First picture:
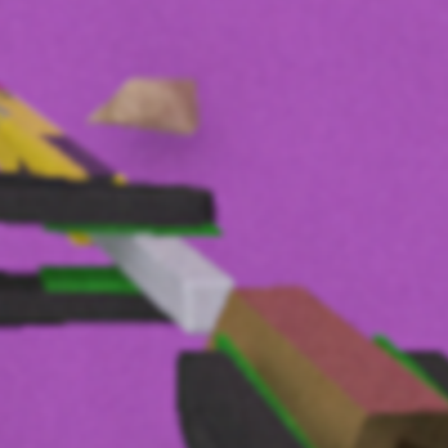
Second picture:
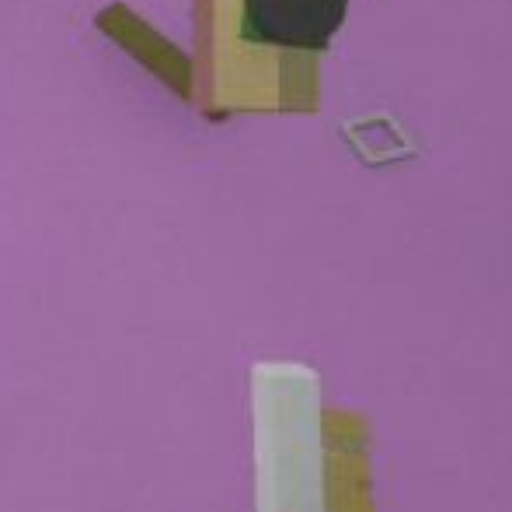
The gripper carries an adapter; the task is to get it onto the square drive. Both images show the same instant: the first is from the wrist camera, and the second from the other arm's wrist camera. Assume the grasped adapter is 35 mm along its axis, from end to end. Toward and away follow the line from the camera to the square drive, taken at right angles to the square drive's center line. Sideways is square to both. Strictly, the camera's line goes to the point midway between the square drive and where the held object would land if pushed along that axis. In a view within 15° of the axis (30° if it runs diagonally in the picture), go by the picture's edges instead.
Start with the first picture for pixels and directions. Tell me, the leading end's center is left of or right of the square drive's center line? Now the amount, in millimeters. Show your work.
Leading end at (270, 349), square drive at (212, 308)
Gap along the axis ≈ 31.8 mm
Pushed straight on, it lands at (180, 272)
Its miss has a component of 30.3 px left
Scale that way ≈ 7.97 px/mm
Offset = 30.3 / 7.97 = 3.8 mm
Answer: Left, 3.8 mm
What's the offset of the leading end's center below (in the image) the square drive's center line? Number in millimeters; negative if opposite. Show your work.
Leading end at (270, 349), square drive at (212, 308)
Gap along the axis ≈ 31.8 mm
Pushed straight on, it lands at (180, 272)
Its miss has a component of 35.3 px up in the image
Scale that way ≈ 8.41 px/mm
Offset = 35.3 / 8.41 = 4.2 mm
Answer: -4.2
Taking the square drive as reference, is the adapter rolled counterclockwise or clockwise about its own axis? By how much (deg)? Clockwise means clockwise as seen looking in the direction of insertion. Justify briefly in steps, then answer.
Across its leading end, its midline runs from (242, 412) to (298, 287)
Matched to the square drive, that would run from (273, 420) to (267, 279)
So it's rolled about 27° clockwise
Answer: Clockwise, 27 degrees
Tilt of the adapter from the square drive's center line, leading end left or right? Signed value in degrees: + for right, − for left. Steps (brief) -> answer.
Leading end at (270, 349)
20 mm back along its center line: (346, 422)
If it were straight, that would be at (346, 413)
The difference has a component of 0.0 px left
At about 10.62 px/mm, that's 0.0 / 10.62 = 0.0 mm
Its rear end leans asin(0.0 / 20) = 0° that way
Answer: 0
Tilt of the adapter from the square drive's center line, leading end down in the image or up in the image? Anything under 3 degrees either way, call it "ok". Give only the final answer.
ok
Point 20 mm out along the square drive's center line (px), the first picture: (268, 357)
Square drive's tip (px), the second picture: (284, 366)
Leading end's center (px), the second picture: (253, 111)
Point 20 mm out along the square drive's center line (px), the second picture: (278, 205)
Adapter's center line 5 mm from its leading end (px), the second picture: (253, 71)
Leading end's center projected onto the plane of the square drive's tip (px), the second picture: (262, 372)
